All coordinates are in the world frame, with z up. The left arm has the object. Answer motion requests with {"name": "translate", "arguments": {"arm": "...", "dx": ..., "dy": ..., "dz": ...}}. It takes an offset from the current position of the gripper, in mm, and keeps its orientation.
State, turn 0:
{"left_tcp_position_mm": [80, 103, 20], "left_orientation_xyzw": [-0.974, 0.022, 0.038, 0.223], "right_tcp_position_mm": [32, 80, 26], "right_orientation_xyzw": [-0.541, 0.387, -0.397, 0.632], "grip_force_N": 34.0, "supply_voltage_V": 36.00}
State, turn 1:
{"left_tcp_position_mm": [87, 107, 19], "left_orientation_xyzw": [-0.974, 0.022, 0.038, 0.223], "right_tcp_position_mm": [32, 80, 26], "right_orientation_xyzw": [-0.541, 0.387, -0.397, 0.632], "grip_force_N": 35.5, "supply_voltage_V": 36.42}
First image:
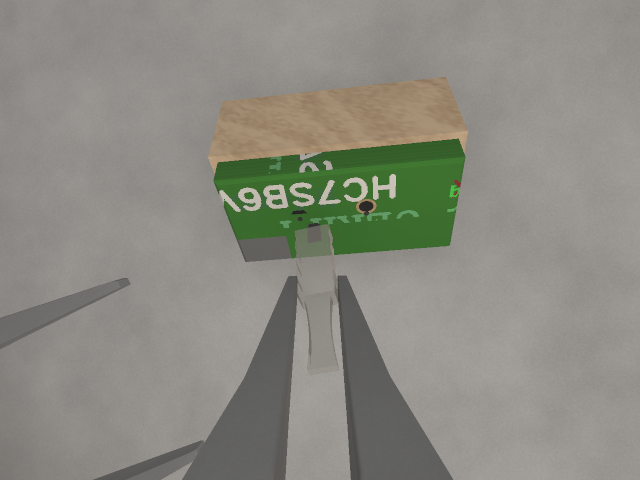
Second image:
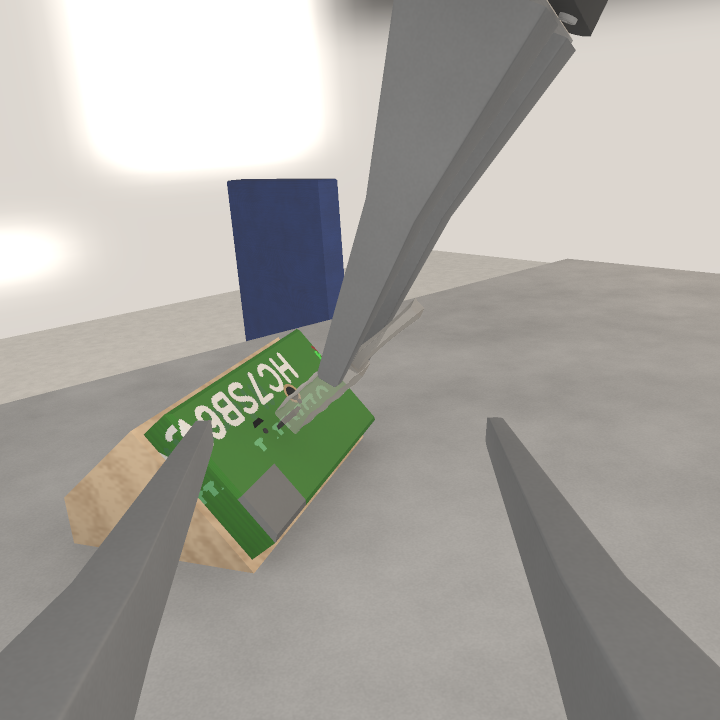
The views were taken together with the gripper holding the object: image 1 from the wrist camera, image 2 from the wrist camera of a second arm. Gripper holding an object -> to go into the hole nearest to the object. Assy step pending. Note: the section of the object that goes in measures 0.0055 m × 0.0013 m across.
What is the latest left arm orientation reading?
[-0.974, 0.022, 0.038, 0.223]
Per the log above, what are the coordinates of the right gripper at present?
[32, 80, 26]
